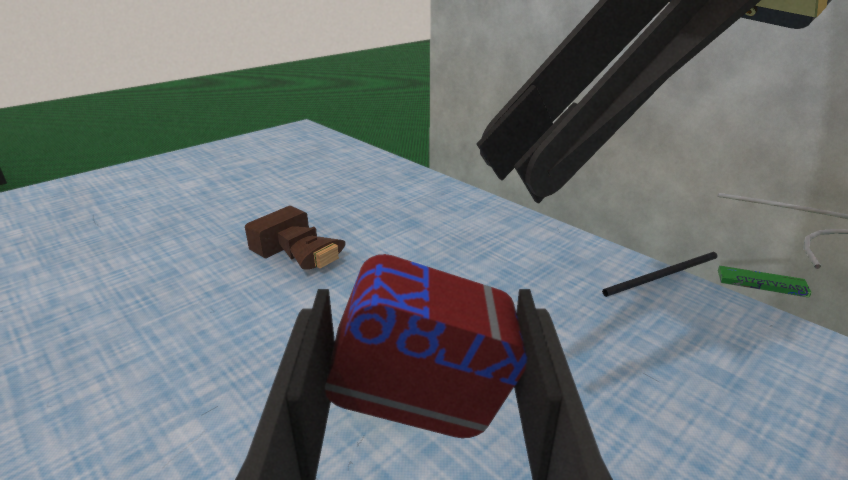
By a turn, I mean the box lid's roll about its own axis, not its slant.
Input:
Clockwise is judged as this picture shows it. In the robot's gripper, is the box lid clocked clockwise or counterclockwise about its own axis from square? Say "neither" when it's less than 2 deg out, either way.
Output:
clockwise
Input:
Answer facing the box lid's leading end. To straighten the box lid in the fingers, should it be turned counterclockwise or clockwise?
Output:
clockwise
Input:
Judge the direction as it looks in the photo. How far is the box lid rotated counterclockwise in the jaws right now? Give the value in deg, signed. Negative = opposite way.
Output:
-21
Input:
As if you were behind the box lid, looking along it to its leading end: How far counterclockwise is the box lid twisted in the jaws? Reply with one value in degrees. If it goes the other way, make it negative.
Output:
-21
